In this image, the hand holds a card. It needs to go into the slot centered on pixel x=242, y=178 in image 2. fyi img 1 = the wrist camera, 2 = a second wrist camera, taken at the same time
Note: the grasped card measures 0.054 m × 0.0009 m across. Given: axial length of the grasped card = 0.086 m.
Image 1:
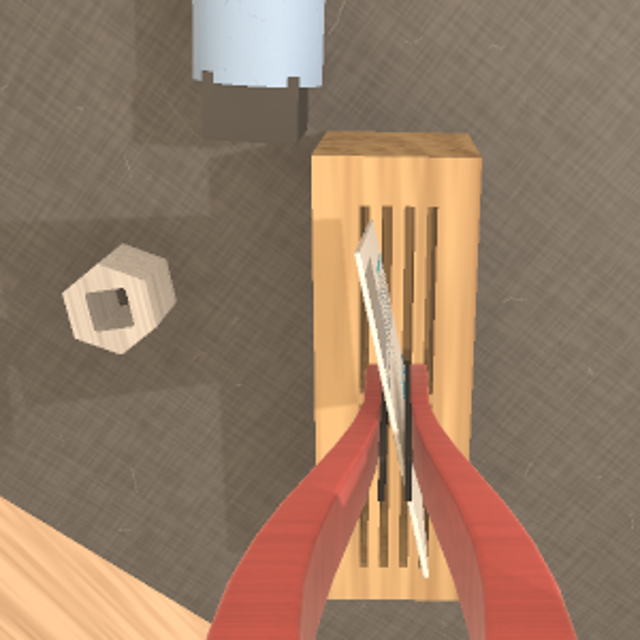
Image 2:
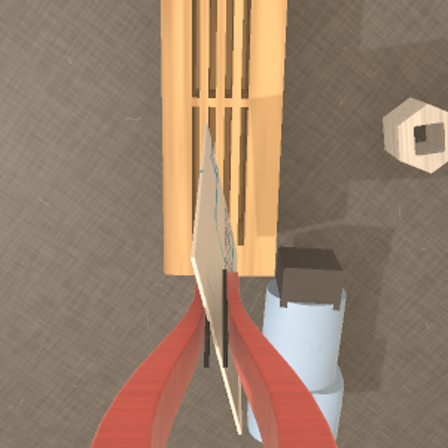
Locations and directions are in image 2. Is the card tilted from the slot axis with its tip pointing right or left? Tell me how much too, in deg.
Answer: Right, 1°
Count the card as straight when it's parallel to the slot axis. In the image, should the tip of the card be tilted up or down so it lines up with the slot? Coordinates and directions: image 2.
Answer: down
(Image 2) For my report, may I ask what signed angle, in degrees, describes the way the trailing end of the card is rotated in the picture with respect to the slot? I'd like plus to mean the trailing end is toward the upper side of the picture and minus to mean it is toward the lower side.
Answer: -10°
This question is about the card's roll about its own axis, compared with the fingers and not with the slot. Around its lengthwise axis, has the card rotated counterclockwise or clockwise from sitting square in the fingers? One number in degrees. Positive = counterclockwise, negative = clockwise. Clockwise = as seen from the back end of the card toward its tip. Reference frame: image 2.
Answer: 13
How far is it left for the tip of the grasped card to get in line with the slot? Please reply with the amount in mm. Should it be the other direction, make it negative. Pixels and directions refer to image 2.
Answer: -8
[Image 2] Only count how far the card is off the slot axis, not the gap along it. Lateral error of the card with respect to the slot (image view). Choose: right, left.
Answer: Left
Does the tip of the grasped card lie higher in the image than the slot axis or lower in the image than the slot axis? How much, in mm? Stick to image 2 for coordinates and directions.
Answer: Lower, 1 mm
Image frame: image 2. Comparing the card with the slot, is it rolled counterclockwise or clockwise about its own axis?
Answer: Counterclockwise
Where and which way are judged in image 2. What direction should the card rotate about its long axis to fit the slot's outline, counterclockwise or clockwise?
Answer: Clockwise
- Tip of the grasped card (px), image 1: (392, 320)
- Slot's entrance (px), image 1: (364, 302)
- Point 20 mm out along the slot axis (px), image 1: (361, 328)
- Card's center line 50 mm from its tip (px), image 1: (392, 365)
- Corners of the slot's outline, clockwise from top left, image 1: (359, 205), (370, 205), (369, 393), (359, 393)
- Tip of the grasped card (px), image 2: (221, 191)
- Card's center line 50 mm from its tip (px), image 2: (220, 267)
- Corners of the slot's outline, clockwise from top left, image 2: (240, 107), (248, 107), (244, 245), (237, 245)
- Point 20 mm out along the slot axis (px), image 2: (244, 192)
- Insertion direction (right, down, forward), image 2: [0.00, -0.28, 0.96]
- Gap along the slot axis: 16 mm
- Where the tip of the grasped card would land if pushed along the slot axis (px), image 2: (221, 180)
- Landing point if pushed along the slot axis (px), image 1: (393, 300)
